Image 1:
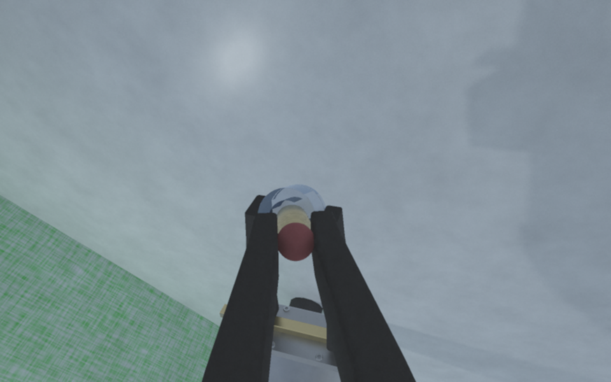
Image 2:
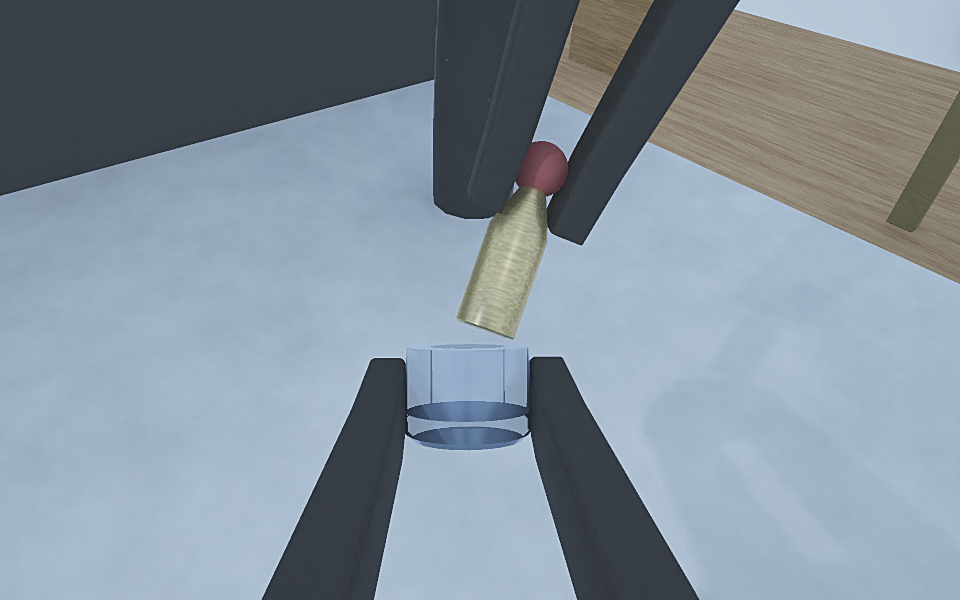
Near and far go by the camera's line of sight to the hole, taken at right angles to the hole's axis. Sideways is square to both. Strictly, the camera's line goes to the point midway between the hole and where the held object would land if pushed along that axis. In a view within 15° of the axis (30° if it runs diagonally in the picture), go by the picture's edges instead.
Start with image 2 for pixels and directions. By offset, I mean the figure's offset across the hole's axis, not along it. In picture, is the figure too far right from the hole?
Yes
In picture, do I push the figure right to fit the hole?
No
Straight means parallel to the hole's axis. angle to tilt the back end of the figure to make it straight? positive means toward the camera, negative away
+3°
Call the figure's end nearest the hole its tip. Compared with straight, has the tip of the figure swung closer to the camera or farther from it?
closer
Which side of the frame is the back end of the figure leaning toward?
Right
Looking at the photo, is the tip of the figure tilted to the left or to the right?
To the left.
